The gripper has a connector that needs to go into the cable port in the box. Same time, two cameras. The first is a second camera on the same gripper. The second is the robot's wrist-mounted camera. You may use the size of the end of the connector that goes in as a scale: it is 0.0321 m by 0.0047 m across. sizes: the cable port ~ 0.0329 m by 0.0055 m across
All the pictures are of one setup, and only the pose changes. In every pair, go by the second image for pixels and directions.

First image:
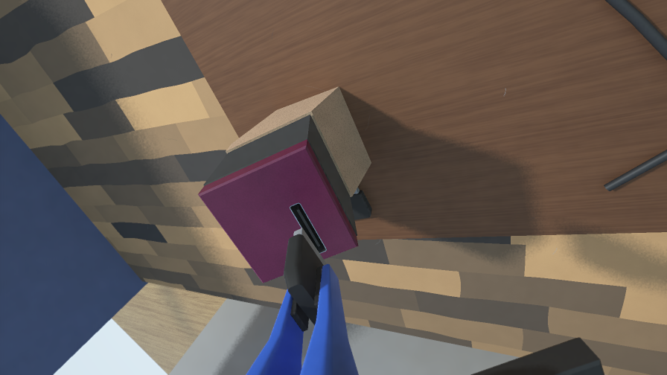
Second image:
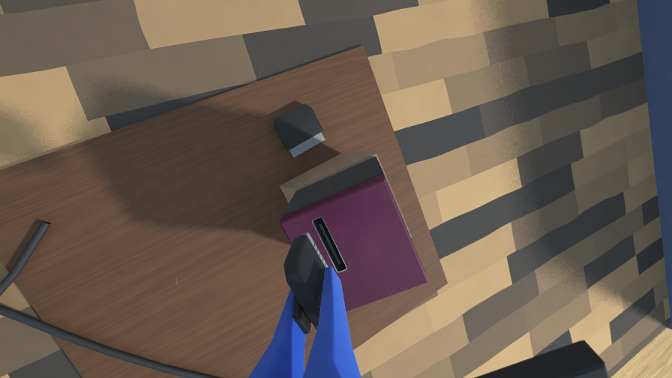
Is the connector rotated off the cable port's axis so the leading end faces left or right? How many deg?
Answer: 0 deg
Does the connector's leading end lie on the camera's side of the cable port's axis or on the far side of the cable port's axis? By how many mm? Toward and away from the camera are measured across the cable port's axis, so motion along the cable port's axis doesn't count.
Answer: Camera's side, 0.4 mm
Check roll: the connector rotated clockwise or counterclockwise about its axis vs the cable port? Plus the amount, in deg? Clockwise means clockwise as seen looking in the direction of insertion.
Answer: Counterclockwise, 3 deg
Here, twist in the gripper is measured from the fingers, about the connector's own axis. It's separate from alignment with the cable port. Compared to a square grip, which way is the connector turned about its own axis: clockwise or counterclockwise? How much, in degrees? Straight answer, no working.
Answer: 0 deg
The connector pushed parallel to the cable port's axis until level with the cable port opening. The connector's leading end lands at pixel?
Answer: [323, 243]

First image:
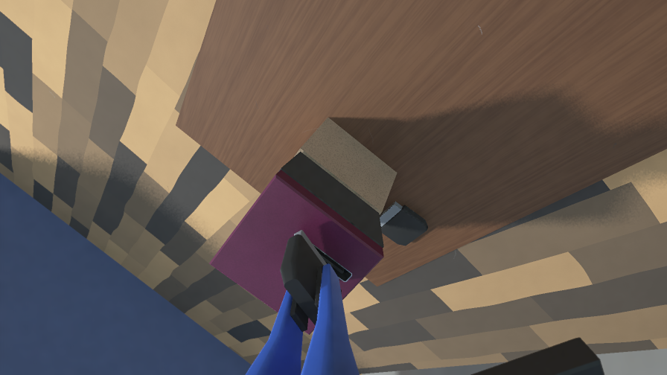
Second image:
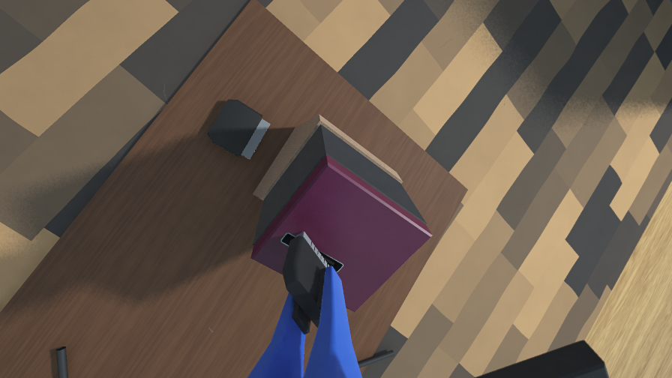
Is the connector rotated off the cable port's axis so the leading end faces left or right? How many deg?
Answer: Right, 5 deg
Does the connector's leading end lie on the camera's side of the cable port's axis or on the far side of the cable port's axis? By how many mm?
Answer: Far side, 1.8 mm
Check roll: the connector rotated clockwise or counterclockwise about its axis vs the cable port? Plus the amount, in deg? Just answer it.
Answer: Clockwise, 21 deg
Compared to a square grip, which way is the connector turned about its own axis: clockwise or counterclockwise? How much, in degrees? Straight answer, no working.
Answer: Counterclockwise, 4 deg
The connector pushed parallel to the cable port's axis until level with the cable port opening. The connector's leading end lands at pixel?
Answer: [318, 256]
